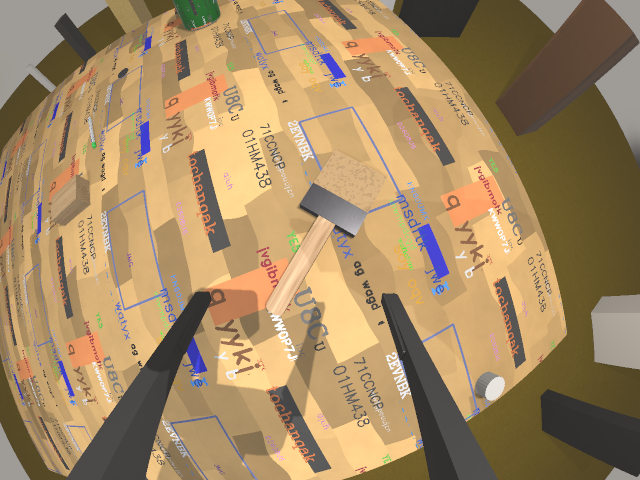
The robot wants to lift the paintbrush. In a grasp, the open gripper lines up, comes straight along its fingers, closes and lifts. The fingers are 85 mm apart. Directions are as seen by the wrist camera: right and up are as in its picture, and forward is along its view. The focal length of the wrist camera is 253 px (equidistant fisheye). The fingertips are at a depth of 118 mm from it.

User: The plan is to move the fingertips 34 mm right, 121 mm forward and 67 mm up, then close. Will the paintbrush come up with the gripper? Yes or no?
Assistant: No
